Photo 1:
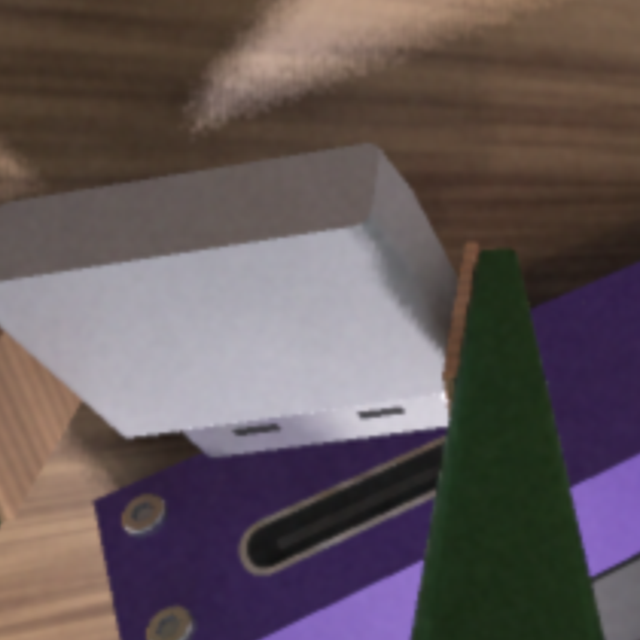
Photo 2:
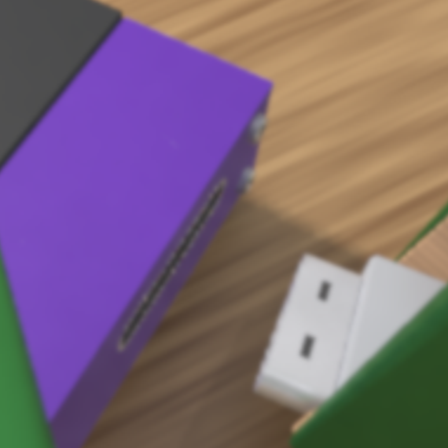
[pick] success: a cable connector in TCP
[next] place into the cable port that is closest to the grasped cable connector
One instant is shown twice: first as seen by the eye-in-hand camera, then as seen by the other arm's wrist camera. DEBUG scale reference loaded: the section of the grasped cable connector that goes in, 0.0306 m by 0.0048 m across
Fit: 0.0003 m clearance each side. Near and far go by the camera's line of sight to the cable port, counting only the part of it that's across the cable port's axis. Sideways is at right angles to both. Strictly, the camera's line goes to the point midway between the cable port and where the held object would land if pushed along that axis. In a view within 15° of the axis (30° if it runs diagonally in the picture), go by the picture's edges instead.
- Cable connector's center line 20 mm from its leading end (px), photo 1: (256, 318)
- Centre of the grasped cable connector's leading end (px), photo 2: (280, 316)
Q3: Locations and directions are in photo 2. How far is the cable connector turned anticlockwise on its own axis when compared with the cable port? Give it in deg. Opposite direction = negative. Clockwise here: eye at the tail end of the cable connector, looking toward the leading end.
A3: -24.6
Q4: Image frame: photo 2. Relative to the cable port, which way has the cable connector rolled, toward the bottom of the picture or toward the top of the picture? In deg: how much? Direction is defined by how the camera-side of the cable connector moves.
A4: 24.6 deg up
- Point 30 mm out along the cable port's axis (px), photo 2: (361, 359)
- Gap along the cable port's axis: 18 mm
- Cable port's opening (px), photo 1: (376, 495)
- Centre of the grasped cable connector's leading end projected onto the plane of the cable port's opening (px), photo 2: (174, 261)
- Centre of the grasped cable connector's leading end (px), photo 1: (338, 421)
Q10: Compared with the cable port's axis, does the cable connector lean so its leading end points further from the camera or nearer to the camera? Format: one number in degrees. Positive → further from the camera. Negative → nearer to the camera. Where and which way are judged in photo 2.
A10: -5.9
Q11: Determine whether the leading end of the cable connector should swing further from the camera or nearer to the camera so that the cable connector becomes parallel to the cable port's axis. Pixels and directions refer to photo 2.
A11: Further
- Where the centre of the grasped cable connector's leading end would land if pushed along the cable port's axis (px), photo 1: (376, 495)
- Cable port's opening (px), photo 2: (174, 261)
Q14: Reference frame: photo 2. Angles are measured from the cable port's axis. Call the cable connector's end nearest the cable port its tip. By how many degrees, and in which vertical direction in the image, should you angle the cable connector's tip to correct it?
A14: 5.0° up
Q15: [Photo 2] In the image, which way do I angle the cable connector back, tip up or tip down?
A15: Tip up
